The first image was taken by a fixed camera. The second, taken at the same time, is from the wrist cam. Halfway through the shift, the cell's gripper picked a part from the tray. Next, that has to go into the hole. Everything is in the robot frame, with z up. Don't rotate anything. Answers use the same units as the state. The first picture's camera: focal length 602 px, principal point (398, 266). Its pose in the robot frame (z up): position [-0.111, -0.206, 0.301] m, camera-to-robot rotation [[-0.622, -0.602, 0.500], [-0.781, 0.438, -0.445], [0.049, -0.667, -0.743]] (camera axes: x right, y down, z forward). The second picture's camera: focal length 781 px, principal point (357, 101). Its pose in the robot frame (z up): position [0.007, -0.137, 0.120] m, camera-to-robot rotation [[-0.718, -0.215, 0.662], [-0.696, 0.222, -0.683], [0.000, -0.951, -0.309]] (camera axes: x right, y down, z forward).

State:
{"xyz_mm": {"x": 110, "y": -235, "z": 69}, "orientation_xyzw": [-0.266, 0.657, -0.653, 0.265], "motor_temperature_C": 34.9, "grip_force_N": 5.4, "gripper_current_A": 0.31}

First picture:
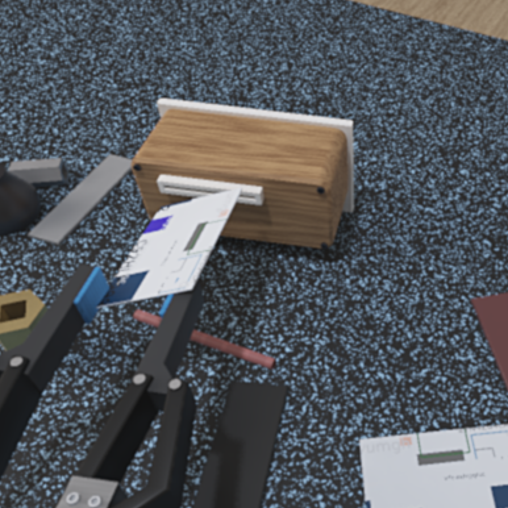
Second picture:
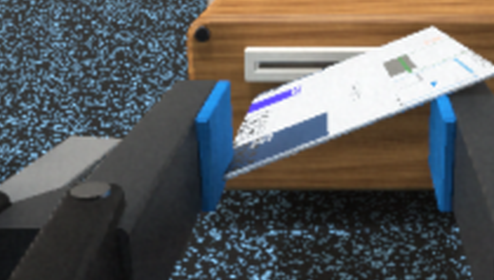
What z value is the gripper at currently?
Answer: 69
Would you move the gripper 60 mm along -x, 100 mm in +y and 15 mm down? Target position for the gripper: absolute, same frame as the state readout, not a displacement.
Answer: {"x": 50, "y": -135, "z": 54}
